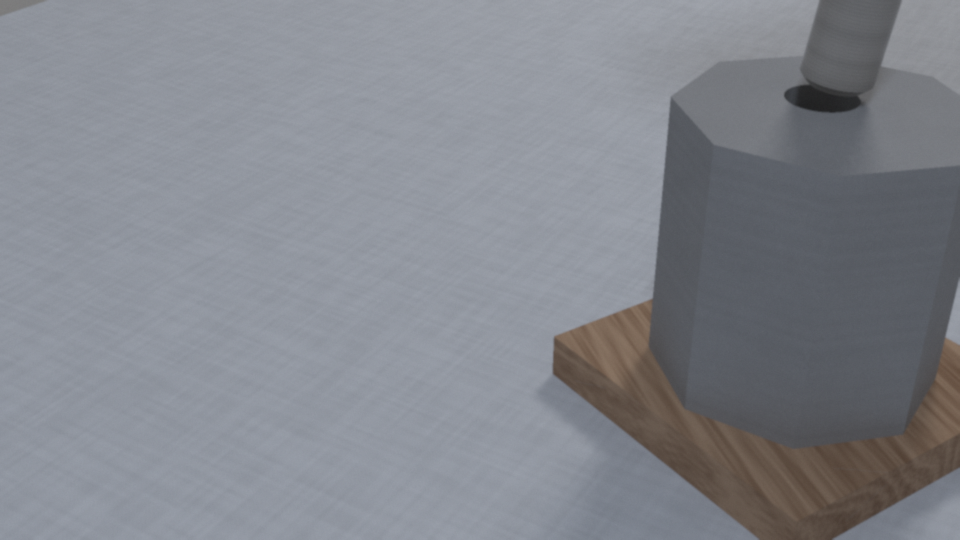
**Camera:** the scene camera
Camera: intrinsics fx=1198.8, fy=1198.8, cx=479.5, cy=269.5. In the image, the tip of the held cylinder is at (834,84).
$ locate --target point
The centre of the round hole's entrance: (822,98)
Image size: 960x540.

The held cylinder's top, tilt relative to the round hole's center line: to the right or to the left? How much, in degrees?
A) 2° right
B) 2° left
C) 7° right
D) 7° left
C

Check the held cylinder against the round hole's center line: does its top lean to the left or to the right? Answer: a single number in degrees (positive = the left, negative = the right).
-7

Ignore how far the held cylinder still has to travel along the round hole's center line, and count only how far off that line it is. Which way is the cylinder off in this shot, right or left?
It's off to the right.

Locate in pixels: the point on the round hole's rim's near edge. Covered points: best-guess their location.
(819,112)

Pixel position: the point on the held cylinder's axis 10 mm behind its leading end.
(850,33)

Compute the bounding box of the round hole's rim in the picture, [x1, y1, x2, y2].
[784, 84, 861, 112]

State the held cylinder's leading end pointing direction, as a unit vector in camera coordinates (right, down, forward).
[-0.12, 0.84, 0.53]

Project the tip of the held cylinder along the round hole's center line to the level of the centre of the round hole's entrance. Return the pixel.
(832,98)

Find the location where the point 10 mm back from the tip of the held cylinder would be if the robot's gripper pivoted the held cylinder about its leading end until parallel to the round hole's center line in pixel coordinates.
(843,32)

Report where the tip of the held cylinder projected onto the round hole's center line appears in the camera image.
(824,83)
